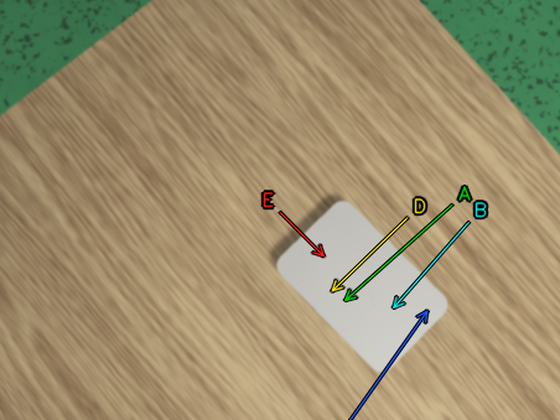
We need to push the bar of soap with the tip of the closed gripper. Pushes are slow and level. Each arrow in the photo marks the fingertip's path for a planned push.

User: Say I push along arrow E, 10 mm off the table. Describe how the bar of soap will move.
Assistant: It slides along with almost no turn.
